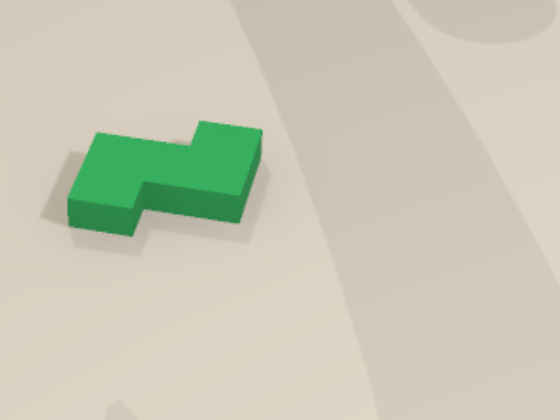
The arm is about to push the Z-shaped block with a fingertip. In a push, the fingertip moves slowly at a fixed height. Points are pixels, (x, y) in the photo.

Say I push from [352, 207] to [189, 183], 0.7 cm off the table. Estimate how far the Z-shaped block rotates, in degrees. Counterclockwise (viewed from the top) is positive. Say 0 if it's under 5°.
0
